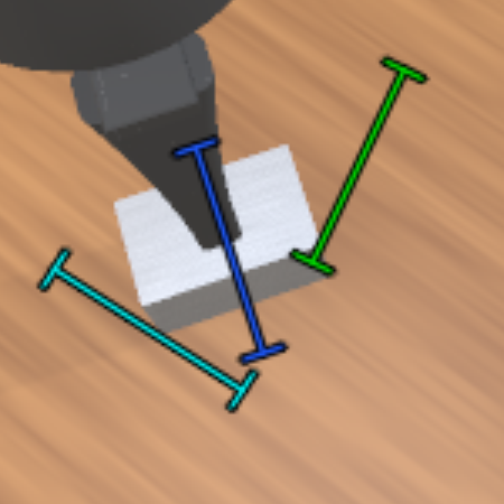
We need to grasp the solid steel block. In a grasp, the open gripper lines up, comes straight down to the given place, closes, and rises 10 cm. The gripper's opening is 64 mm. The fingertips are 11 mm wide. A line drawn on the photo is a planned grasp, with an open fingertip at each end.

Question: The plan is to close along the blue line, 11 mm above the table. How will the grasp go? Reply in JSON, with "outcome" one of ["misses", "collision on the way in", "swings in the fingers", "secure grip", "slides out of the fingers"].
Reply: {"outcome": "secure grip"}
